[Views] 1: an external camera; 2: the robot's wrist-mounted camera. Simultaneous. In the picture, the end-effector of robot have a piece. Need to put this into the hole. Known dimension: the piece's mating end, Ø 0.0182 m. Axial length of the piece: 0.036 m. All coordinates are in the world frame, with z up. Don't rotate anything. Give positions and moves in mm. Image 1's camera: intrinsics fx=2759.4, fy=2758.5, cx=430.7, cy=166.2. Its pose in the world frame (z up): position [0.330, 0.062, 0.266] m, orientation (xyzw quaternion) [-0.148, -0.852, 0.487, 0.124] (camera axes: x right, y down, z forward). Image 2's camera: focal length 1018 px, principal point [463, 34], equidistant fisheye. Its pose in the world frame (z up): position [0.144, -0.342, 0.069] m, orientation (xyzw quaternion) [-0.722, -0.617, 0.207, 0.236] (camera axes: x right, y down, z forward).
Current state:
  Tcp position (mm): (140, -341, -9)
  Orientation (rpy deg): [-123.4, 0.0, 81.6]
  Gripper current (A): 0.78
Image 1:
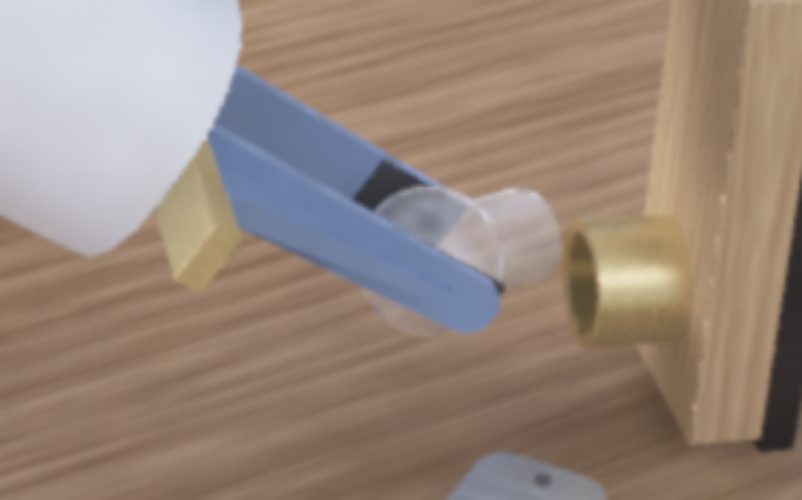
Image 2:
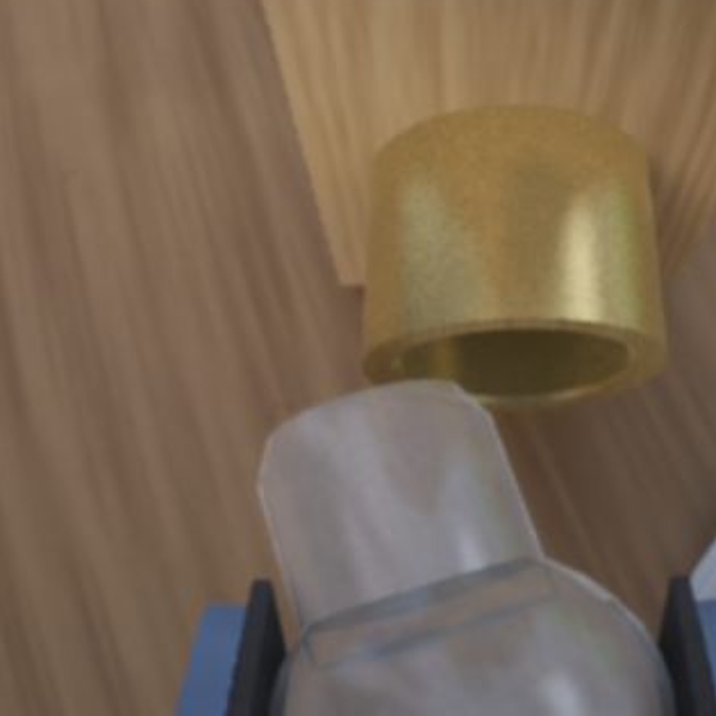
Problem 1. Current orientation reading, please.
[-123.4, 0.0, 81.6]
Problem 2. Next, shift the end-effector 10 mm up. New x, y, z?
(140, -341, 1)
